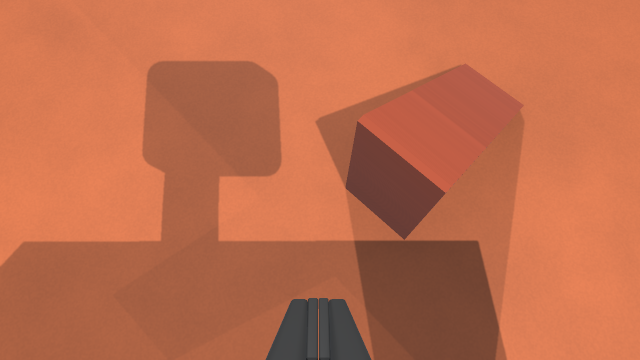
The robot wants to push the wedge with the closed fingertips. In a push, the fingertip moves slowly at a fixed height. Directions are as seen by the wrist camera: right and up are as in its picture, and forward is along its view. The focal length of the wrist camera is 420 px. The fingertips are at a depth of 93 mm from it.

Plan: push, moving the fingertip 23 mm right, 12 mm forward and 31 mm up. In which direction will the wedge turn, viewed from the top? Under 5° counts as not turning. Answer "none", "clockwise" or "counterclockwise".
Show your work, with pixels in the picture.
The push goes from (318, 315) to (409, 175).
In the picture, it goes mostly up.
The center of mass is at (430, 145). Projected to the push's height, it's at (442, 125).
The push's line passes through the center of mass.
Pushing up, through the center of mass, slides it with almost no turn.
Answer: none

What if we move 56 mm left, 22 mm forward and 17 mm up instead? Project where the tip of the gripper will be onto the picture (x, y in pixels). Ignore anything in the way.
(113, 228)
